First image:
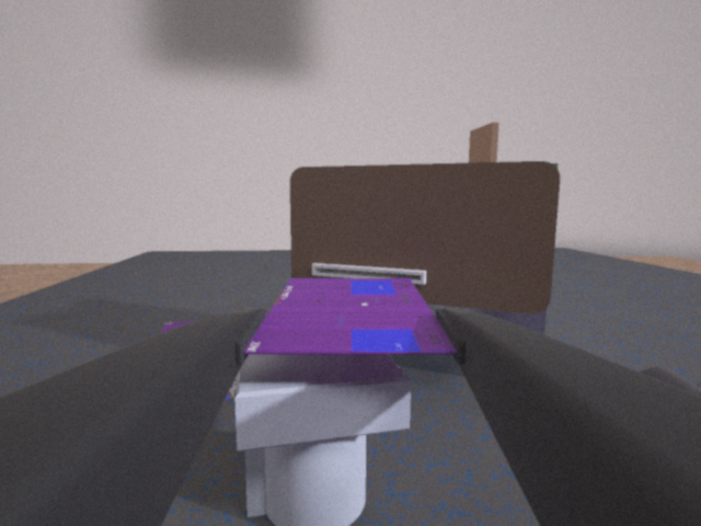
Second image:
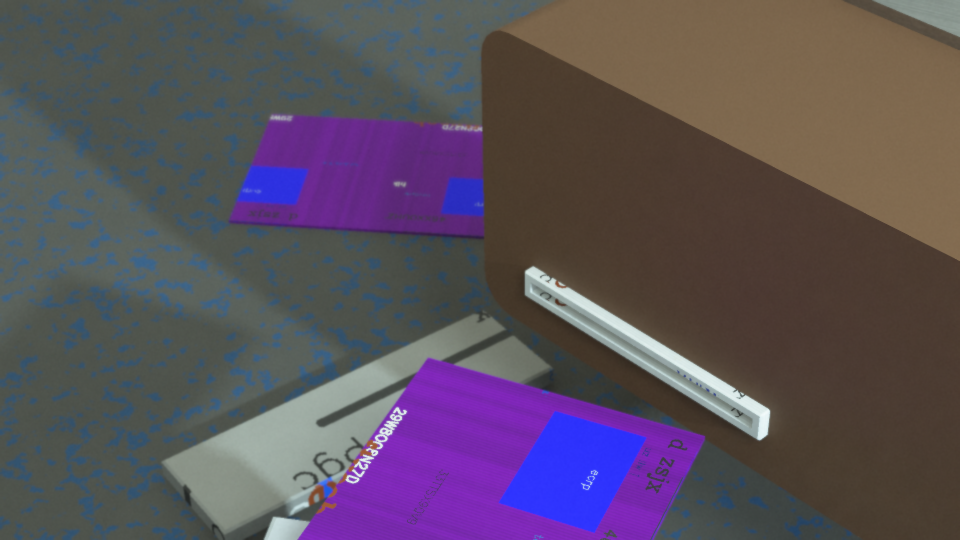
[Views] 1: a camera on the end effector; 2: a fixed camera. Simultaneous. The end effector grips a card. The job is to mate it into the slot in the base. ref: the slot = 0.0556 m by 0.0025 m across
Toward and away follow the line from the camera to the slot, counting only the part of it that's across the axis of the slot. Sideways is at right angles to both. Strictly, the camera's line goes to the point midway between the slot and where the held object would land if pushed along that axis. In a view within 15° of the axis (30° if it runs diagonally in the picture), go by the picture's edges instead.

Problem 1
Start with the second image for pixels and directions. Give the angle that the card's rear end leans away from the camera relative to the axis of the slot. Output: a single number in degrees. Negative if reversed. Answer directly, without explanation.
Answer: -12.6
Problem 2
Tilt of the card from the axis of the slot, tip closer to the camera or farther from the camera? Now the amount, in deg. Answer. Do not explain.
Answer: farther, 12.6°
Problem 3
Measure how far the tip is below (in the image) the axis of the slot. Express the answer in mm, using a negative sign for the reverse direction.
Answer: -0.7
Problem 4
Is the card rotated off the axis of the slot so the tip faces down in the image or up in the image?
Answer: up
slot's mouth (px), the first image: (365, 273)
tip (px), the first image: (350, 279)
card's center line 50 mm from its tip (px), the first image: (350, 311)
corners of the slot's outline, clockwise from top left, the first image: (314, 267), (421, 275), (420, 280), (315, 272)
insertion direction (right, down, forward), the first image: [0.37, -0.14, 0.92]
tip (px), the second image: (562, 396)
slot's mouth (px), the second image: (635, 352)
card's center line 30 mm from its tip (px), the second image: (494, 507)
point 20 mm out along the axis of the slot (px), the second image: (561, 402)
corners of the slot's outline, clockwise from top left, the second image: (530, 282), (752, 418), (751, 429), (530, 292)
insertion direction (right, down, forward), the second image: [0.73, -0.43, 0.54]
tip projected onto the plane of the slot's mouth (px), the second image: (634, 348)
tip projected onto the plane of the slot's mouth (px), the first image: (364, 272)
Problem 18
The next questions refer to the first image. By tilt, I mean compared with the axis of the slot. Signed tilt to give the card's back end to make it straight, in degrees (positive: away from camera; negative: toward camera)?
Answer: +18.6°
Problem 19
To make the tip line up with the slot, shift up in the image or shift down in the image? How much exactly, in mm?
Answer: down, 0.8 mm
